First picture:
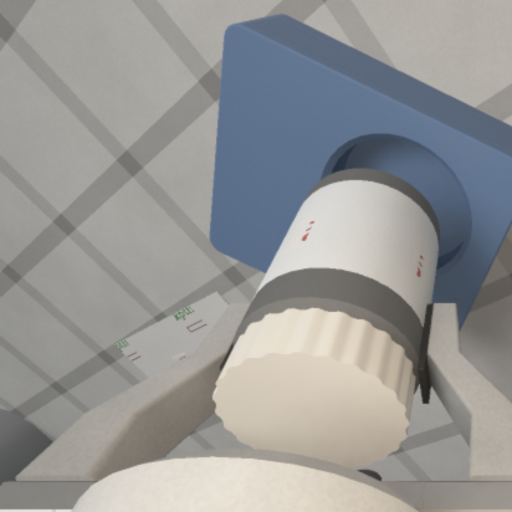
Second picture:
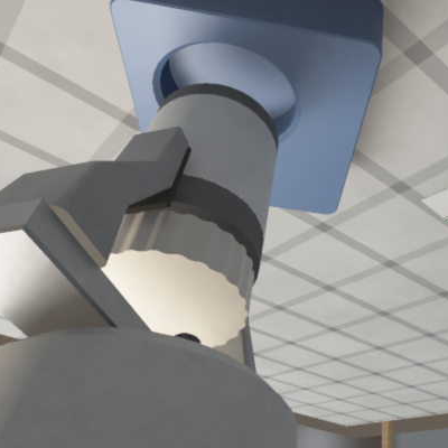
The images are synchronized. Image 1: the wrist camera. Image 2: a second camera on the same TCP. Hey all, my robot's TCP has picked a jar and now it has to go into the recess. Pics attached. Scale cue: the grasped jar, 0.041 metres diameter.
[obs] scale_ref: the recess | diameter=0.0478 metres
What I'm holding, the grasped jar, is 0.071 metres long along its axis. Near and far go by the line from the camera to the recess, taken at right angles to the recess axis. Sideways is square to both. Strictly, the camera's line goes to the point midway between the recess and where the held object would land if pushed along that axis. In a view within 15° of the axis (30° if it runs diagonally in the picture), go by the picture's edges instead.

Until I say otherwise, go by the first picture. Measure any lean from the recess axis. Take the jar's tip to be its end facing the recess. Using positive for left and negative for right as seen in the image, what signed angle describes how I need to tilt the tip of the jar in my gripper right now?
-14°
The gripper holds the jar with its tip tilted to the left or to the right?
The tip is tilted to the left.
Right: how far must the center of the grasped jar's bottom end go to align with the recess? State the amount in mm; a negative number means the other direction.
2.2
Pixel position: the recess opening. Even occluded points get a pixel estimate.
[394, 214]
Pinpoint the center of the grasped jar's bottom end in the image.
[372, 227]
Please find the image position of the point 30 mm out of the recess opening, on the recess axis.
[355, 258]
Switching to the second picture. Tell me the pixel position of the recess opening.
[228, 103]
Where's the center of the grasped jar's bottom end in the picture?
[218, 135]
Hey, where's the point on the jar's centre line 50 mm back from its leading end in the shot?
[183, 242]
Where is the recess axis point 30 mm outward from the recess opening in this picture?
[209, 169]
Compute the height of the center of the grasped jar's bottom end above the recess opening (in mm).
13.3 mm
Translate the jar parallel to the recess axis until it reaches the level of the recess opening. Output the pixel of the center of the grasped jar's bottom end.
[226, 107]
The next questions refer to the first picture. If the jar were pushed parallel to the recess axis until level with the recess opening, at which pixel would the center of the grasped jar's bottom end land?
[389, 209]
